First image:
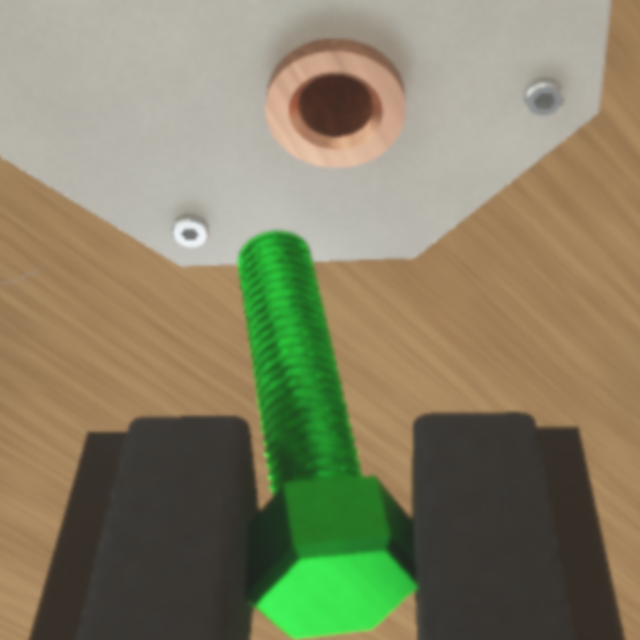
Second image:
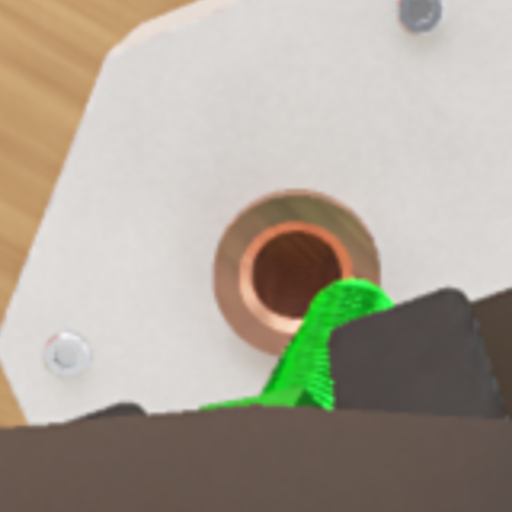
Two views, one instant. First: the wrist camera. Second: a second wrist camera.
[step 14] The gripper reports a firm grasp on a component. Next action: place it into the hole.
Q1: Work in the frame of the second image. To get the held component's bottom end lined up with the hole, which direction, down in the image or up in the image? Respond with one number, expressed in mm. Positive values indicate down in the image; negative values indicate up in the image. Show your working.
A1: Tip at (355,322), hole at (296,278)
Gap along the axis ≈ 25.4 mm
Pushed straight in, it lands at (351,254)
Its miss has a component of 23.9 px up in the image
Scale that way ≈ 9.87 px/mm
Offset = 23.9 / 9.87 = 2.4 mm
So: 2.4
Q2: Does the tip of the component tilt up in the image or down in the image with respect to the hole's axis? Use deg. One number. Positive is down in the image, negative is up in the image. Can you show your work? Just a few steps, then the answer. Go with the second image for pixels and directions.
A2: Tip at (355,322)
10 mm back along its center line: (335,362)
If it were straight, that would be at (357,356)
The difference has a component of 7.7 px down in the image
At about 12.19 px/mm, that's 7.7 / 12.19 = 0.6 mm
Its tail end leans asin(0.6 / 10) = 3° that way, so its tip points up in the image
So: -3
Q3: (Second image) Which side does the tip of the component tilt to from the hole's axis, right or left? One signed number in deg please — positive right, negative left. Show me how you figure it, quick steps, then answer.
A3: Tip at (355,322)
10 mm back along its center line: (335,362)
If it were straight, that would be at (357,356)
The difference has a component of 21.6 px left
At about 12.72 px/mm, that's 21.6 / 12.72 = 1.7 mm
Its tail end leans asin(1.7 / 10) = 10° that way, so its tip points right
So: 10
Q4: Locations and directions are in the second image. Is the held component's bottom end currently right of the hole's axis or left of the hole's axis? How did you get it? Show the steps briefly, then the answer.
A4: Tip at (355,322), hole at (296,278)
Gap along the axis ≈ 25.4 mm
Pushed straight in, it lands at (351,254)
Its miss has a component of 54.9 px right
Scale that way ≈ 10.14 px/mm
Offset = 54.9 / 10.14 = 5.4 mm
So: Right
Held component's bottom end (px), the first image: (274,257)
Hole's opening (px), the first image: (335,111)
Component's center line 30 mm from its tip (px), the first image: (318,493)
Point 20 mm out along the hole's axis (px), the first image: (332,219)
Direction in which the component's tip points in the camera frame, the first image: [-0.17, -0.65, 0.74]
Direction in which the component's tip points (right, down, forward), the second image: [0.21, -0.32, 0.92]
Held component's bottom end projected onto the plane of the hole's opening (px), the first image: (286,115)
